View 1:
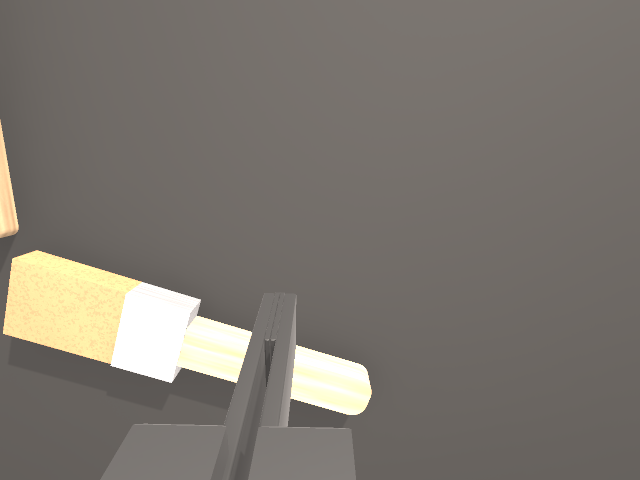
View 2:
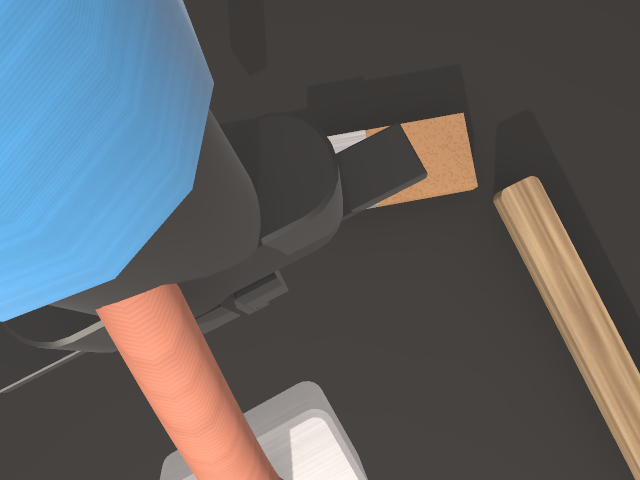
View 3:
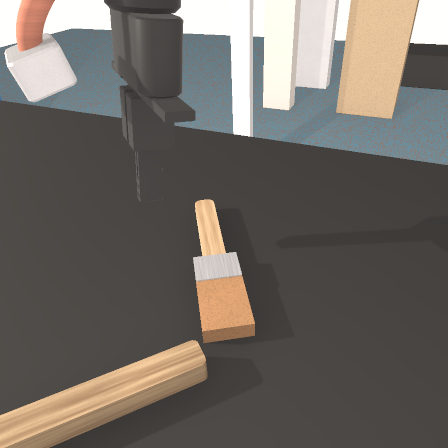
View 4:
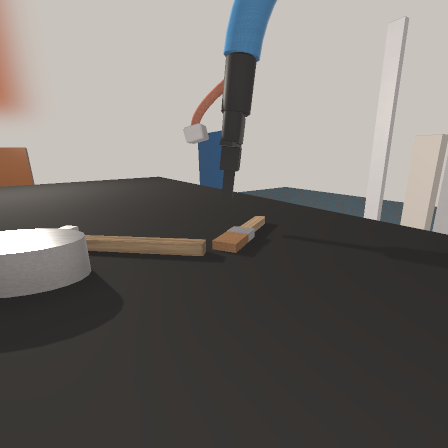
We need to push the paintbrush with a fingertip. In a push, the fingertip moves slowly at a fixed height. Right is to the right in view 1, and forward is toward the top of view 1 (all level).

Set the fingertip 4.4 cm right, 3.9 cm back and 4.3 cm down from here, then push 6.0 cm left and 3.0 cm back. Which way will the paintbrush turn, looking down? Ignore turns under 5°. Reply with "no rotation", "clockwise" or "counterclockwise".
clockwise
